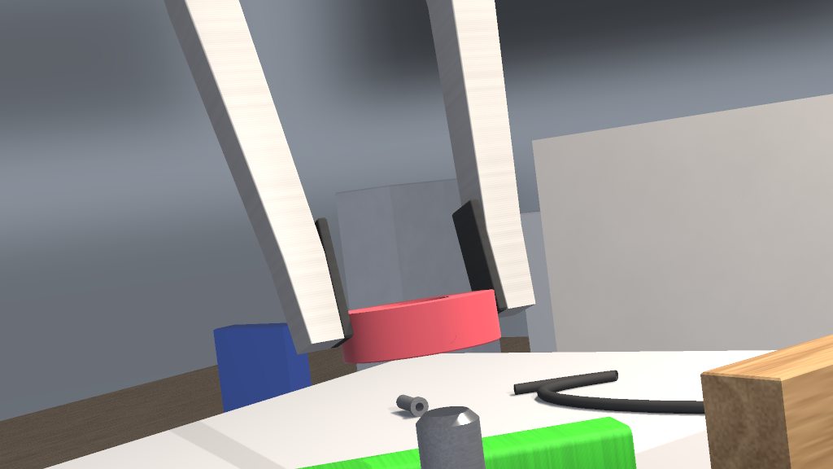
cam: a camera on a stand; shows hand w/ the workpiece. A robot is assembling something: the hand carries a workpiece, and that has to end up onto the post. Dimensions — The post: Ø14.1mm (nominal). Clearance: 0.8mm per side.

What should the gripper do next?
Swing the workpiece's back end 3.4° toward the viewer, pivoting on its lower end. Shift the workpiece 3.6 mm to the right and 6.9 mm toward the viewer. Then slide it straight on.

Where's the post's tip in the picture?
(446, 411)

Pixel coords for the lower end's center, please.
(422, 349)

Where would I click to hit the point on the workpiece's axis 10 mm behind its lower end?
(415, 305)

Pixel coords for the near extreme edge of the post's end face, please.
(447, 416)

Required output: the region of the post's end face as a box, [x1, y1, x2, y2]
[423, 406, 469, 416]

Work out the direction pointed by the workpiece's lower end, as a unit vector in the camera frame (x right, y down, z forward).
[0.15, 0.99, -0.03]

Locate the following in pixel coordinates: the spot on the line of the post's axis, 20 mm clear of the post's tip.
(435, 320)

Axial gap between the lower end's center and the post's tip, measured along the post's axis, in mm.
13.1 mm

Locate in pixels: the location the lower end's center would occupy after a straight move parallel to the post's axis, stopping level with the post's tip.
(429, 407)

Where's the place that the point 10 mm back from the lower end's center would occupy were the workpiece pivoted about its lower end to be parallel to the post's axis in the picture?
(416, 305)

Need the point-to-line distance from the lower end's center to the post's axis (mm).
7.8
